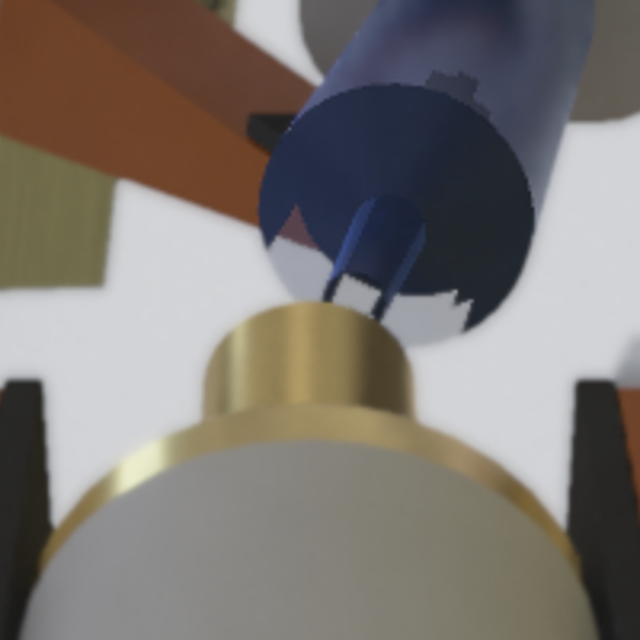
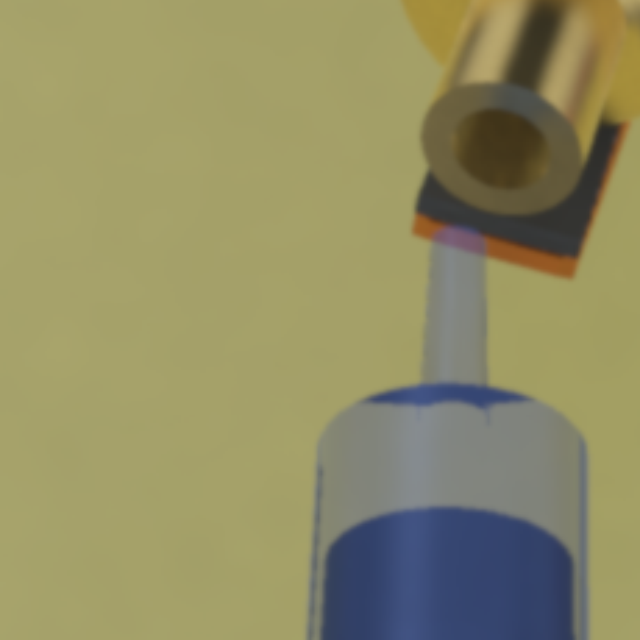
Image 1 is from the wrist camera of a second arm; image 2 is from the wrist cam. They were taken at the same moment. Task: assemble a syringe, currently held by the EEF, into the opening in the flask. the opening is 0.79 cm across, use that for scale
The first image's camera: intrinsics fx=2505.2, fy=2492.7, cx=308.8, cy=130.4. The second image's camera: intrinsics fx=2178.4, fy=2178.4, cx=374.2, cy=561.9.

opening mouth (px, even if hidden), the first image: (309,391)
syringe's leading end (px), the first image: (353,303)
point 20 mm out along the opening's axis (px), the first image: (309,219)
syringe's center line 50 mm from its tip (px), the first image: (446,111)
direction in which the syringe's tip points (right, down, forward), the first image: [-0.17, 0.25, -0.95]
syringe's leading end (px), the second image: (458,242)
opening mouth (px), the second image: (501,149)
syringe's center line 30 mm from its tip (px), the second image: (448,592)
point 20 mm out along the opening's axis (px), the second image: (436,324)
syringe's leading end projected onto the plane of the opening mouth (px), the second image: (483,173)
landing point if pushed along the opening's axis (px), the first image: (356,378)
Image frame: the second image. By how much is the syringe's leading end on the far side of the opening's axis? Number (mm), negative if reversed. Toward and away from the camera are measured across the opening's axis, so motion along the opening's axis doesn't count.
2.9
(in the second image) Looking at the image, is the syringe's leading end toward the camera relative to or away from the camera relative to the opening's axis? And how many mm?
away, 2.9 mm
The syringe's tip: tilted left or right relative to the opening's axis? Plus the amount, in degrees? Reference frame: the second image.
left, 15.2 degrees
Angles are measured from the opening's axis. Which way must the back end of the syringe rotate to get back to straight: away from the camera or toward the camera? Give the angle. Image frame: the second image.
Toward the camera, 8.4°
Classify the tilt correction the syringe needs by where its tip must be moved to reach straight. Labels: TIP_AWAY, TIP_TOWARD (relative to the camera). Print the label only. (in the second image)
TIP_AWAY
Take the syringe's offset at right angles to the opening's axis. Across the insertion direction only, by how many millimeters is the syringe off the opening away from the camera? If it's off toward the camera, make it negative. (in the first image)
-0.9 mm
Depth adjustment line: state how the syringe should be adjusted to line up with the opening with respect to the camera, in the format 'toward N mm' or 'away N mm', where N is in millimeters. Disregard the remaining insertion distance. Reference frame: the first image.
away 0.9 mm
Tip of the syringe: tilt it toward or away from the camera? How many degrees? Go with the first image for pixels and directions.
Away, 14.5°
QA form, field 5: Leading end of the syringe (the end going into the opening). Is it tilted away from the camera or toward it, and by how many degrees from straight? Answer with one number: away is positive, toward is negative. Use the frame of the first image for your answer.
-14.5°
